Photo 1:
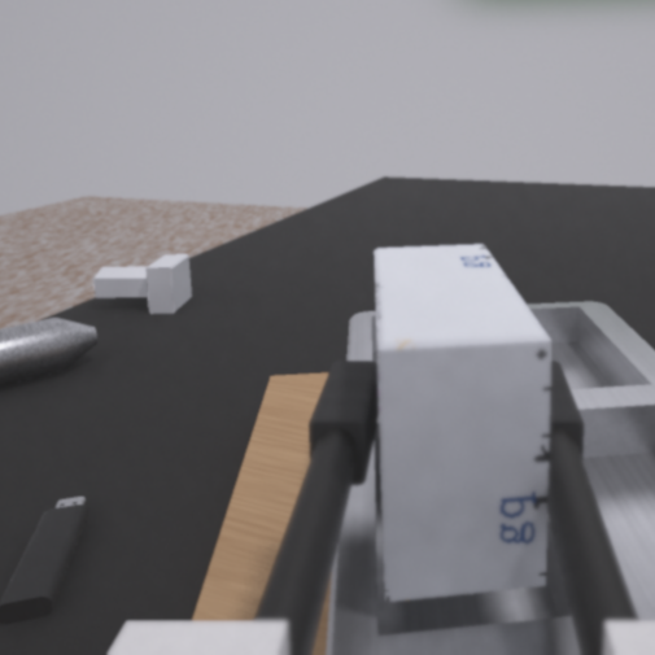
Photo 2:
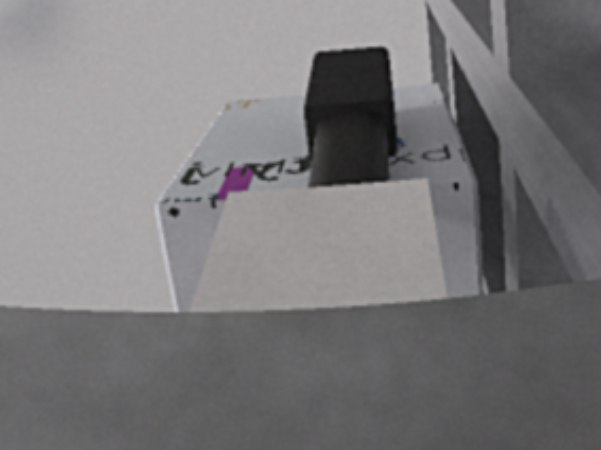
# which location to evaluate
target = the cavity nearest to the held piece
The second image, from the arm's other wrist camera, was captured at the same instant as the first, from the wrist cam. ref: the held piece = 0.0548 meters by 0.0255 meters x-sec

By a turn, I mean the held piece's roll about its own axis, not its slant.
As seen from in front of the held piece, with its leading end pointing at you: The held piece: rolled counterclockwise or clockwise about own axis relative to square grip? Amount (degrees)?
7° clockwise
